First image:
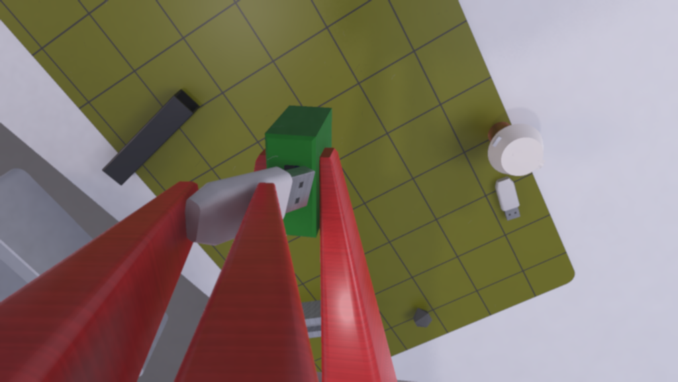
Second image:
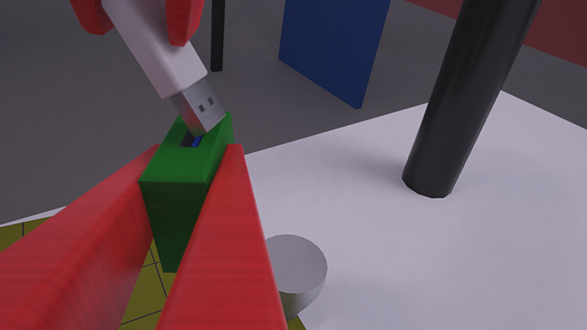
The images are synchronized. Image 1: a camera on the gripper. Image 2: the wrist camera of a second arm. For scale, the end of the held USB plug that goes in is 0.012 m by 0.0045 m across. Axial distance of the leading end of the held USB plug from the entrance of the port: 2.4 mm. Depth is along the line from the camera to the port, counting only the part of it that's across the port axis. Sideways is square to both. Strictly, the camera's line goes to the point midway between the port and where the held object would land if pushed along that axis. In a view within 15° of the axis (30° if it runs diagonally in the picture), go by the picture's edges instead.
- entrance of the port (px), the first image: (292, 183)
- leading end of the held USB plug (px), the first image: (305, 185)
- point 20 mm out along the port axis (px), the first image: (275, 214)
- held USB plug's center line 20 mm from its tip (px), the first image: (259, 200)
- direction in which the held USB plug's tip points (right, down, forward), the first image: [0.57, -0.20, 0.79]
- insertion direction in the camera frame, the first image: [0.14, -0.44, 0.89]
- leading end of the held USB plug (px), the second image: (211, 126)
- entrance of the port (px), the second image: (194, 135)
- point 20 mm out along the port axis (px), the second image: (182, 63)
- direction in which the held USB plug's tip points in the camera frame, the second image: [0.45, 0.82, 0.34]
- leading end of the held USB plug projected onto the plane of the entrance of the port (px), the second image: (212, 134)
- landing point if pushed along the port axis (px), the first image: (307, 182)

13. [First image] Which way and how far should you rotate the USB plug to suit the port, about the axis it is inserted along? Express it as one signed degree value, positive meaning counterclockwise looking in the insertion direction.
+12°

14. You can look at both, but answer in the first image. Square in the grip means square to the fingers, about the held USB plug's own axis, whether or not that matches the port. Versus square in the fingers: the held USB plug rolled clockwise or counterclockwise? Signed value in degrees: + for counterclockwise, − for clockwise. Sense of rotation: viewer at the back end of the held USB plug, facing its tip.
-16

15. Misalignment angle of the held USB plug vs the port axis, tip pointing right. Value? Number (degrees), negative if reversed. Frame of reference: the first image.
29

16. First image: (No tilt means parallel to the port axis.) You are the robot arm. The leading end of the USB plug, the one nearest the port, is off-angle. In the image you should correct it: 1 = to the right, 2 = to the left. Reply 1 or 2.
2

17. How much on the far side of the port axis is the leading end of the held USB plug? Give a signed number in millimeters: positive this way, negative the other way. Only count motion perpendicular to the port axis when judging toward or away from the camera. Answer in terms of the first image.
-2.7

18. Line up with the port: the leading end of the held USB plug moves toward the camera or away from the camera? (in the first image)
away

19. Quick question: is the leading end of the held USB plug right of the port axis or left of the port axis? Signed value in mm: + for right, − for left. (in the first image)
3.9

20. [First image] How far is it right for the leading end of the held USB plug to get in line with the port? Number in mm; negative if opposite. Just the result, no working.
-3.9
